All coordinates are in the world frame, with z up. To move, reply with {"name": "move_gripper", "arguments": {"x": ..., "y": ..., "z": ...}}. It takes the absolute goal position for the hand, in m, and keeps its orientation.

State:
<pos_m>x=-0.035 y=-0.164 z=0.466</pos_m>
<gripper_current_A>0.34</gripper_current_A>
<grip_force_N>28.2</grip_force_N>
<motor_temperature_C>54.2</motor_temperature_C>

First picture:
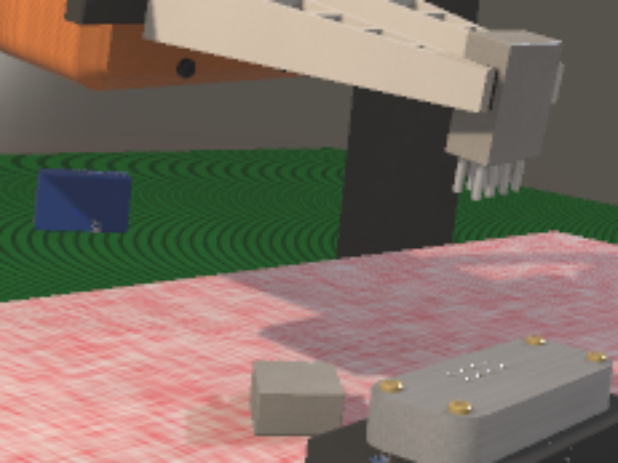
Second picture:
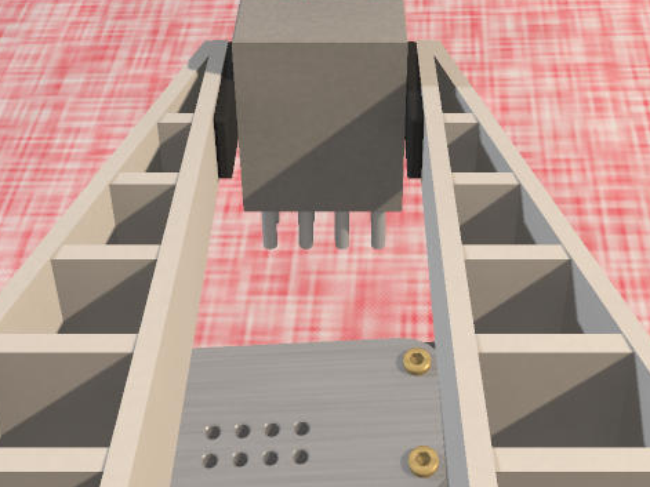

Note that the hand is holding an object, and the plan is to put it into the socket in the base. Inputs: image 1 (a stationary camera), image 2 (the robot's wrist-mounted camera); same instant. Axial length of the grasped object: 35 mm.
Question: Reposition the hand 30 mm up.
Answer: {"name": "move_gripper", "arguments": {"x": -0.035, "y": -0.164, "z": 0.496}}
